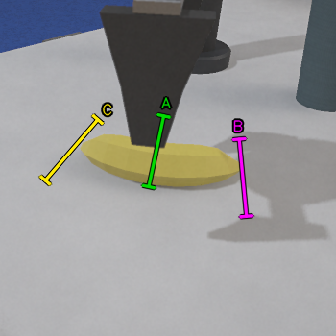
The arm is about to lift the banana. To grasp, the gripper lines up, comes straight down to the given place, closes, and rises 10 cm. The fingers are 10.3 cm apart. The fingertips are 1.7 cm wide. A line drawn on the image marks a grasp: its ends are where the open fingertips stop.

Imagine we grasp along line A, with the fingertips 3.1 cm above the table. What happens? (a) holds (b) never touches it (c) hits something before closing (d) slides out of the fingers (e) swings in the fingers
b
